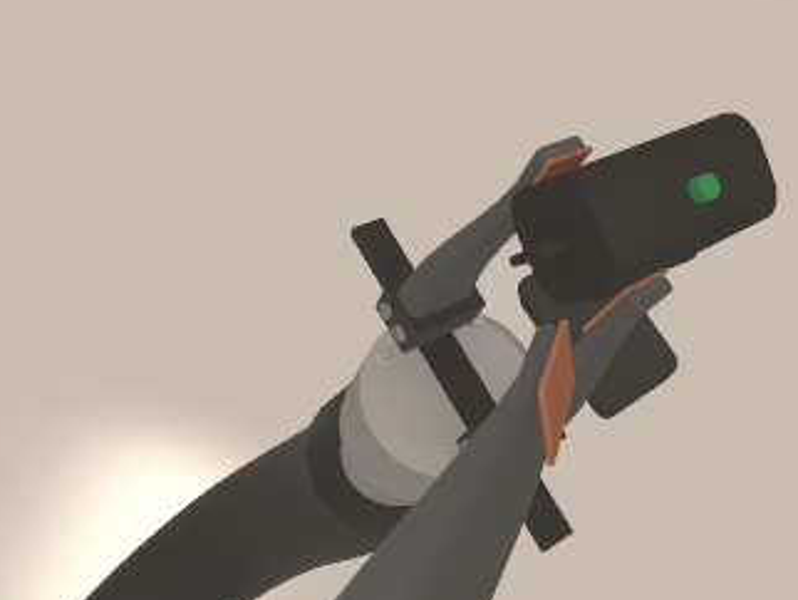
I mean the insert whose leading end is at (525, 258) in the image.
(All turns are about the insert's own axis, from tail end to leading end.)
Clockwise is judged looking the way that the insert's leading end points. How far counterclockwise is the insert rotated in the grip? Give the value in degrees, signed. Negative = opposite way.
18

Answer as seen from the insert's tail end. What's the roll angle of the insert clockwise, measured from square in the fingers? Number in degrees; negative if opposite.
-18

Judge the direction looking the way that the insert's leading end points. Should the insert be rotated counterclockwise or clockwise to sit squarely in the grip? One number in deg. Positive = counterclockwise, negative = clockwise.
-18

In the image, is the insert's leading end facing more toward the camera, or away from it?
Toward
